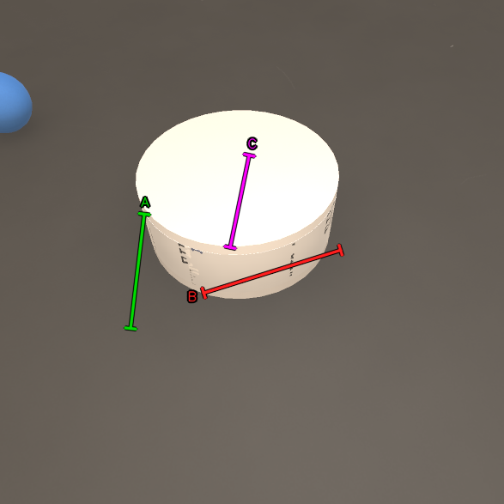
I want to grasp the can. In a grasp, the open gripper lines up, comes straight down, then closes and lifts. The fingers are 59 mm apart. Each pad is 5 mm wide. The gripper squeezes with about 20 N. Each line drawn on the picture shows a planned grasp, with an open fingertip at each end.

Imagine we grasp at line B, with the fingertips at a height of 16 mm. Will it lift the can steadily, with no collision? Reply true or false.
false
